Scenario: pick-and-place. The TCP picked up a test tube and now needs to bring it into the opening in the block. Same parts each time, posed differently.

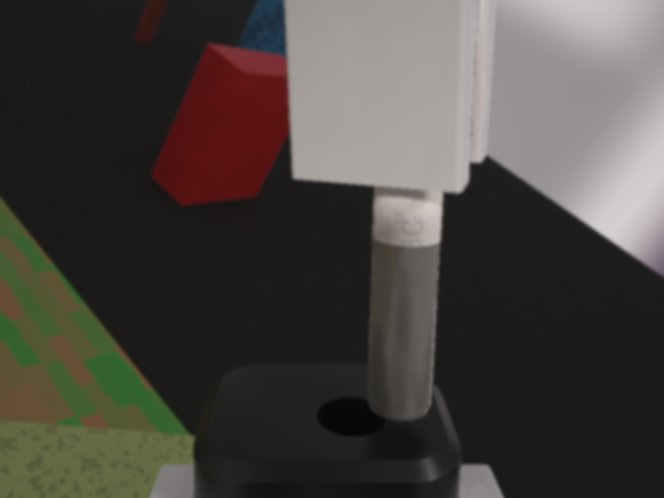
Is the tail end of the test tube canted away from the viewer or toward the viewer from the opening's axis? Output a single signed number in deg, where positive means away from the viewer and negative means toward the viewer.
3.6
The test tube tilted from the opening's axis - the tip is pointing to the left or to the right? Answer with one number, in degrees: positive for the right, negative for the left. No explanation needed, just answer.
-0.8
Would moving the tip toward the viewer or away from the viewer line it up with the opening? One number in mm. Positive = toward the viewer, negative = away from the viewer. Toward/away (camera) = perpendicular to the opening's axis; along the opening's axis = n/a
-1.2

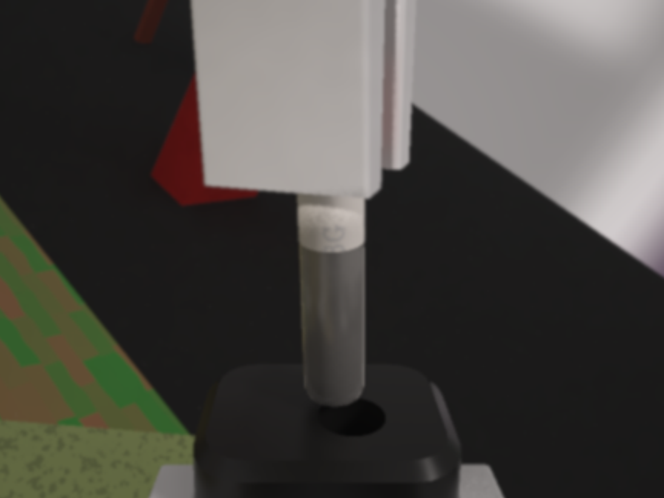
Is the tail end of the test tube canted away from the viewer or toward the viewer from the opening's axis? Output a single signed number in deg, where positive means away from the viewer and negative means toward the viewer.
-5.0
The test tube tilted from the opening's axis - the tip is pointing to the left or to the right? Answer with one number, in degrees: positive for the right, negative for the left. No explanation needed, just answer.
1.2
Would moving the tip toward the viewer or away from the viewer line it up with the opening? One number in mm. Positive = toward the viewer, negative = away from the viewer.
3.0

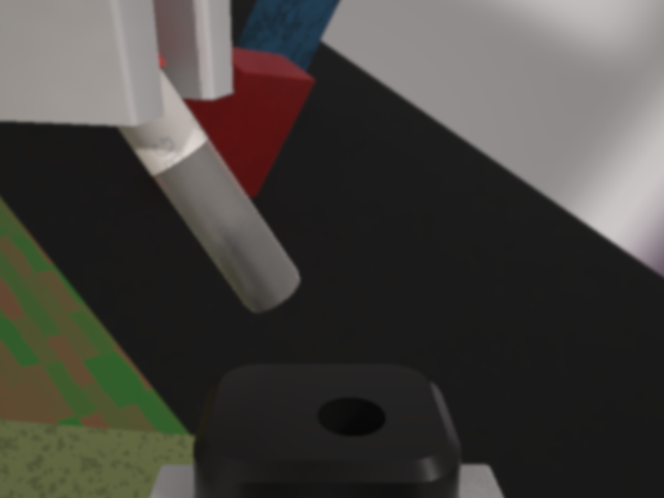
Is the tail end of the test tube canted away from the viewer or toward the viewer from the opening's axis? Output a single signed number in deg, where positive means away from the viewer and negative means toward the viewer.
-4.3
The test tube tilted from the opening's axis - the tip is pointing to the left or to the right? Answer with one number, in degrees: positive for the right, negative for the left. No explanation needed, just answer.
31.7
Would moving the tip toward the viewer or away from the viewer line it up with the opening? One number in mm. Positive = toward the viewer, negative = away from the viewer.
3.4

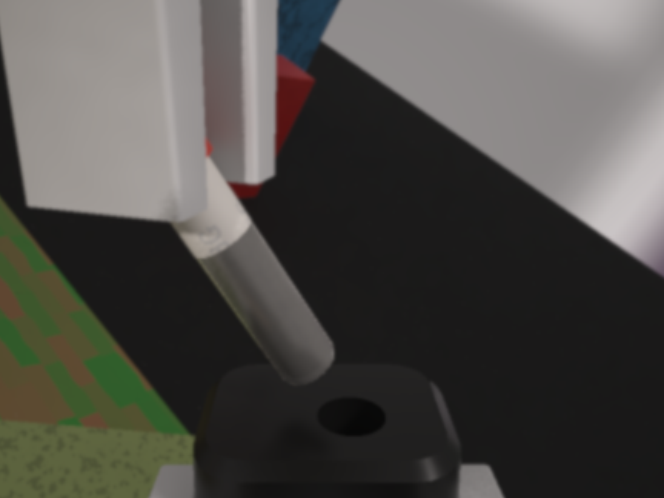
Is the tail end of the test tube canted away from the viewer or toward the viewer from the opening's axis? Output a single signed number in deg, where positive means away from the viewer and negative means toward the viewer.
-10.0
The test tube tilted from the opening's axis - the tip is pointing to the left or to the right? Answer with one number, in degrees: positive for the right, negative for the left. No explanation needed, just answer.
29.3
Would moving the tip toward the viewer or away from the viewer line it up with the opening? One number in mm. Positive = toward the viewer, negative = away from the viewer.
3.1

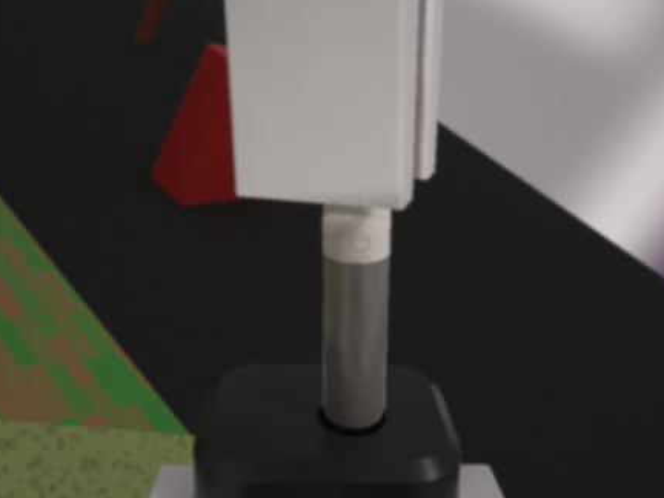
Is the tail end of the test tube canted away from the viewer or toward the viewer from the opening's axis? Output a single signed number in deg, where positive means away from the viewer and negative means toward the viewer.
0.0
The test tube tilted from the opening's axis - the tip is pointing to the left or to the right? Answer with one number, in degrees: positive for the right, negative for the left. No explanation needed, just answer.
0.0
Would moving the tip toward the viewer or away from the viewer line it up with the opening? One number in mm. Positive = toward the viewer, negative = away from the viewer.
-0.1

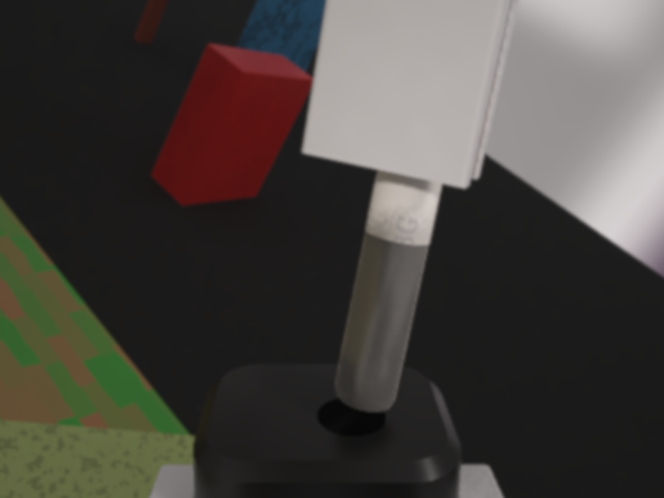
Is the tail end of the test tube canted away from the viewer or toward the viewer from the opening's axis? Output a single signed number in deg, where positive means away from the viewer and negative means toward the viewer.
5.8
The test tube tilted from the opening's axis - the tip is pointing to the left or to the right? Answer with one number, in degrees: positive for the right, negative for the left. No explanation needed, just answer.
-10.2
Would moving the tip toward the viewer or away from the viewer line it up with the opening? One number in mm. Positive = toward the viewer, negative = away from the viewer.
0.4

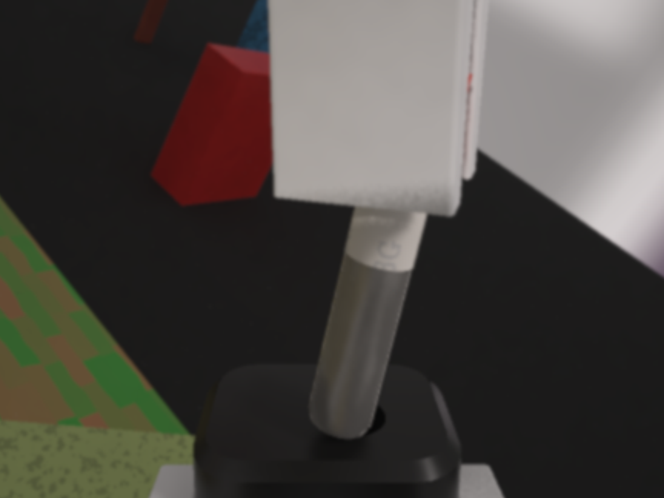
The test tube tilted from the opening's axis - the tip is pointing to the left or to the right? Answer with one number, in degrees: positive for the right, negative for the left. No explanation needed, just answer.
-12.1
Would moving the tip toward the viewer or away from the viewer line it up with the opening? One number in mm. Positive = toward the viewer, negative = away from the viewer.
-3.6

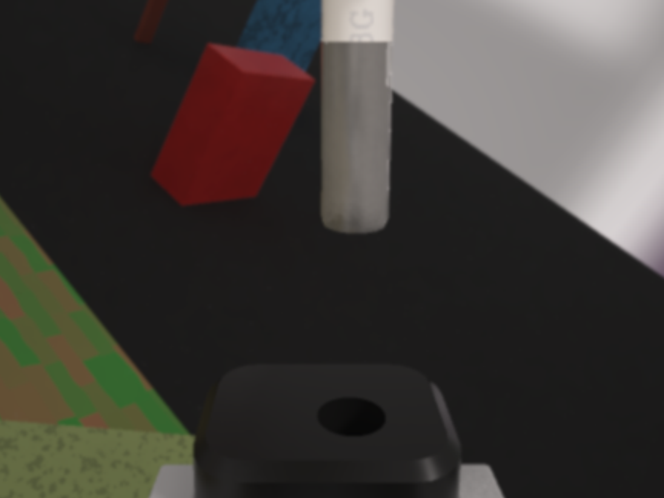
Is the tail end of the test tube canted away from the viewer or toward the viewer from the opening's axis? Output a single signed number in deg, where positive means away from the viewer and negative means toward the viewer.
0.0
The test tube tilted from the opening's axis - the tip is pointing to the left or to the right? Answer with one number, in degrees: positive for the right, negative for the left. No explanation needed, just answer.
0.0
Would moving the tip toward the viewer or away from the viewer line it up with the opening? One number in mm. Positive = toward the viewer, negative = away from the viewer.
0.0
